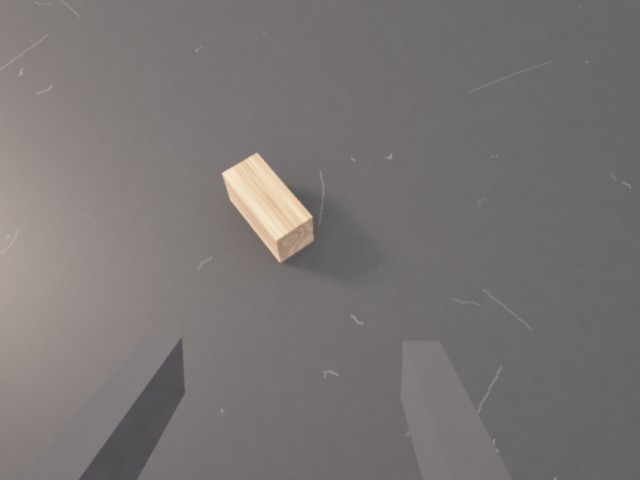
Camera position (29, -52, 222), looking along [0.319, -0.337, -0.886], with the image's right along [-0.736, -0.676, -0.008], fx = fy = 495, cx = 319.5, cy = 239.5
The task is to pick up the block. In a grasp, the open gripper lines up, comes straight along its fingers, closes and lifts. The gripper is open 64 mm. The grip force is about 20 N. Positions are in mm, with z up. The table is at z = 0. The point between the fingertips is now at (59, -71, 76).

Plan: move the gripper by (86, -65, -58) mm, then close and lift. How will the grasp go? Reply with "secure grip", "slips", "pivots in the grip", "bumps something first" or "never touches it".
secure grip

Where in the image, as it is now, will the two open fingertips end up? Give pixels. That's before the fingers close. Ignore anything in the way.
(201, 178) and (330, 180)
